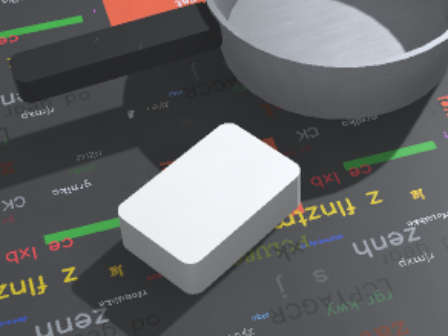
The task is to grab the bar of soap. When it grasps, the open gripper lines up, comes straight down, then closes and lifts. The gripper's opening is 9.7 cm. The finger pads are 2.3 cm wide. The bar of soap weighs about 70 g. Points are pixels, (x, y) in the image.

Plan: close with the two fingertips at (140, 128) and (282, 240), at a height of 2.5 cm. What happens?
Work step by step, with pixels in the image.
Way in: clear.
Between the pads: nothing. They close 0.2 cm short of it.
Answer: The fingers miss it, and close on air.
